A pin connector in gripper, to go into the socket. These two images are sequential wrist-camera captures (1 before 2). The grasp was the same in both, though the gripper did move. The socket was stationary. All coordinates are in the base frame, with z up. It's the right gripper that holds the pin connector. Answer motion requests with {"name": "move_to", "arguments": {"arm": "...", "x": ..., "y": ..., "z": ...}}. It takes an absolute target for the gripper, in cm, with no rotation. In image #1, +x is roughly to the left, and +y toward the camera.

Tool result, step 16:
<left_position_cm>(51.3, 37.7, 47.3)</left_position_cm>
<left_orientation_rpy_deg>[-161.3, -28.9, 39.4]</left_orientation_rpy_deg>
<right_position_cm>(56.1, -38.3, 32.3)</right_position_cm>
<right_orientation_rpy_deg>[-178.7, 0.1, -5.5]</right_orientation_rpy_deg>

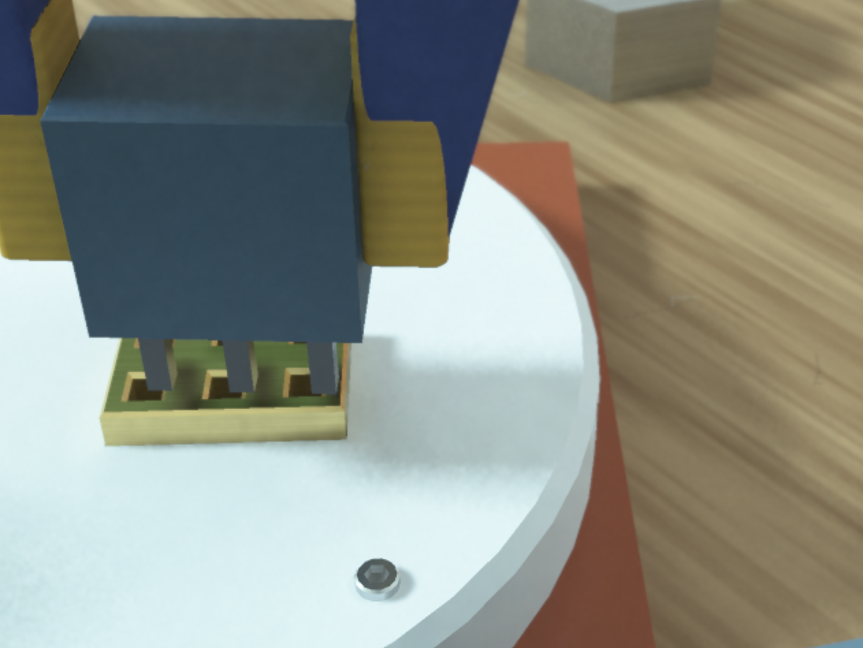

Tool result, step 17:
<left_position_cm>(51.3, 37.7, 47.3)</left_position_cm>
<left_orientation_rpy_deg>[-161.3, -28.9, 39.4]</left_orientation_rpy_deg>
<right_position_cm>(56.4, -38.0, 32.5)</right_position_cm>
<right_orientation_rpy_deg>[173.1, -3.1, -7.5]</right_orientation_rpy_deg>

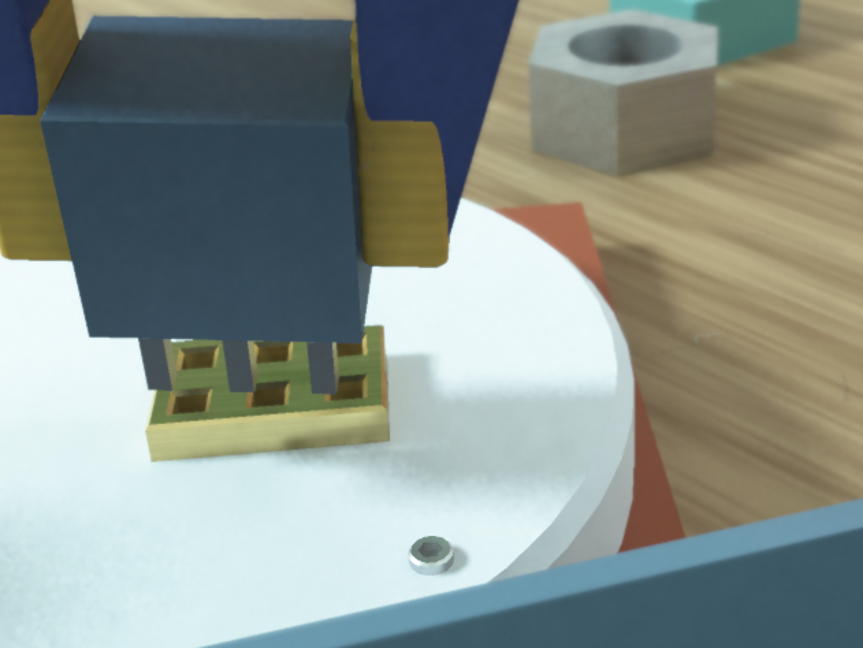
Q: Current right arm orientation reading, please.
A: [173.1, -3.1, -7.5]
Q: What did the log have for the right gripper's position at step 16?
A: (56.1, -38.3, 32.3)
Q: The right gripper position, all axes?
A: (56.4, -38.0, 32.5)
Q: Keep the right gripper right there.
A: {"name": "move_to", "arguments": {"arm": "right", "x": 56.4, "y": -38.0, "z": 32.5}}
